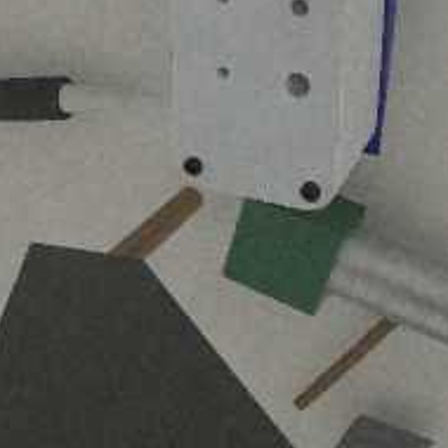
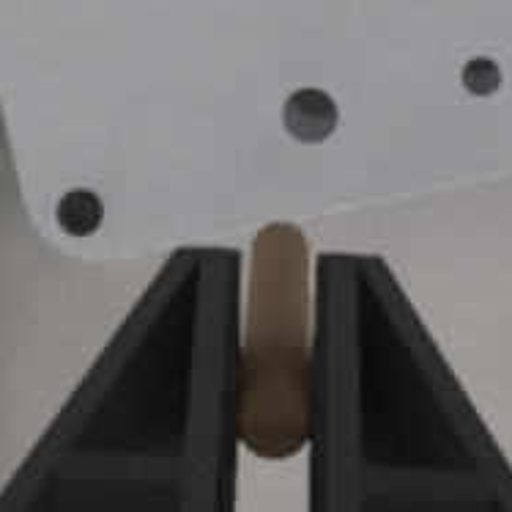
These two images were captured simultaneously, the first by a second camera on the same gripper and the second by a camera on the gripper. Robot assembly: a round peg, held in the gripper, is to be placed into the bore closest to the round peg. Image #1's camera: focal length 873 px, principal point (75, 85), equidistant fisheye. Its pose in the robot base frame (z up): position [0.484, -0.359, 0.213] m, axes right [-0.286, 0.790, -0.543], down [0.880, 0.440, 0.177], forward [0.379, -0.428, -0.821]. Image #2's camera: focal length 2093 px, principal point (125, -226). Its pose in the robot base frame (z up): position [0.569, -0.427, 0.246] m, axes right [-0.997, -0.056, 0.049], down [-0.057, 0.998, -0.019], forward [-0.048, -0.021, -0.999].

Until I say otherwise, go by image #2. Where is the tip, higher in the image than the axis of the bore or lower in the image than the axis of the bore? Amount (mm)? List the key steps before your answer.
Tip at (280, 249), bore at (309, 115)
Gap along the axis ≈ 51.4 mm
Pushed straight in, it lands at (317, 116)
Its miss has a component of 0.6 px down in the image
Scale that way ≈ 10.15 px/mm
Offset = 0.6 / 10.15 = 0.1 mm
Answer: 0.1 mm lower
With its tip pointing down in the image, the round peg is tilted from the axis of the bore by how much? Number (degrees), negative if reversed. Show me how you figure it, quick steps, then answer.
Tip at (280, 249)
30 mm back along its center line: (276, 362)
If it were straight, that would be at (244, 376)
The difference has a component of 14.8 px up in the image
At about 16.62 px/mm, that's 14.8 / 16.62 = 0.9 mm
Its tail end leans asin(0.9 / 30) = 2° that way, so its tip points down in the image
Answer: 2
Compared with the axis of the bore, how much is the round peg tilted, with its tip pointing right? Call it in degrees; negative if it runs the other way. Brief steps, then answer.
Tip at (280, 249)
30 mm back along its center line: (276, 362)
If it were straight, that would be at (244, 376)
The difference has a component of 31.3 px right
At about 16.68 px/mm, that's 31.3 / 16.68 = 1.9 mm
Its tail end leans asin(1.9 / 30) = 4° that way, so its tip points left
Answer: -4
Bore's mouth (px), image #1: (297, 85)
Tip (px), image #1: (192, 197)
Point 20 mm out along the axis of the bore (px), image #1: (262, 123)
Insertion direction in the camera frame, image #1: [0.54, -0.37, 0.76]
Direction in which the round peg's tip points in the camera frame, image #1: [0.55, -0.30, 0.78]
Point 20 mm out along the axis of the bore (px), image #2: (296, 158)
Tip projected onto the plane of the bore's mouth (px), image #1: (298, 82)
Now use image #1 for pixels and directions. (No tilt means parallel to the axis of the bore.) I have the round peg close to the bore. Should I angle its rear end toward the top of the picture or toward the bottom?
Bottom
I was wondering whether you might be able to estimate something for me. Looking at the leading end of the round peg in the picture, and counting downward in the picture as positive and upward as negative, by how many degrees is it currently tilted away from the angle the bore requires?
+4°
